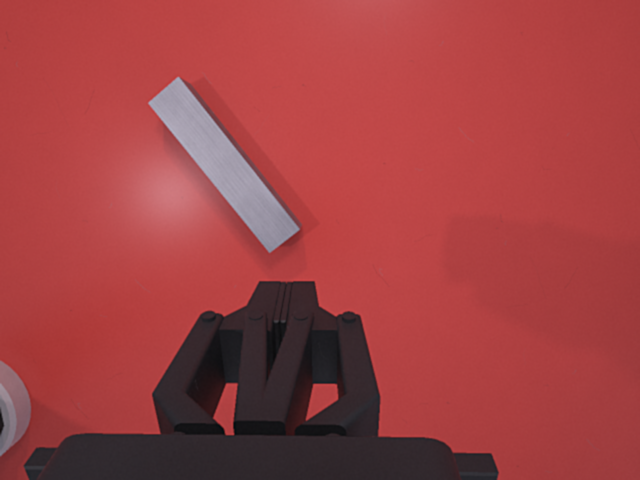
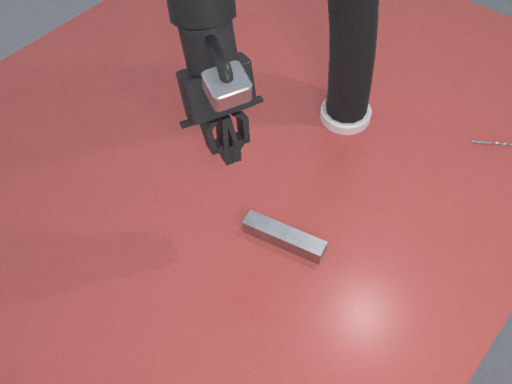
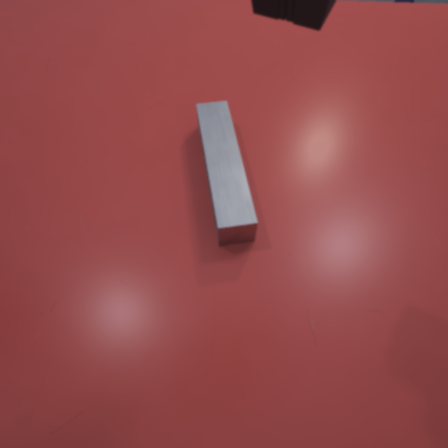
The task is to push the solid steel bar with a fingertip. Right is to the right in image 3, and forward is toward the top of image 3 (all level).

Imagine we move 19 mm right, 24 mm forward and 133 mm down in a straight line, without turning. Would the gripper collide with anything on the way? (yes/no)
no
